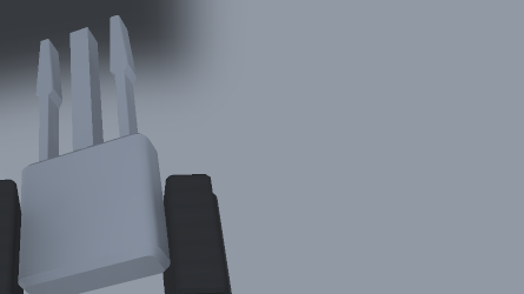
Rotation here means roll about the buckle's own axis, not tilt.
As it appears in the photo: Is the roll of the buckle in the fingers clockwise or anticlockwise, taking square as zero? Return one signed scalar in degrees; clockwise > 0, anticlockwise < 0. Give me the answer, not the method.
-23
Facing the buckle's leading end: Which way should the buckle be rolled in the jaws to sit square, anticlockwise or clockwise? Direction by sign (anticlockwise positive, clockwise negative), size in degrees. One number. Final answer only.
23
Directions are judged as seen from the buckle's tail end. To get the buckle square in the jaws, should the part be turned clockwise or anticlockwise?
Clockwise
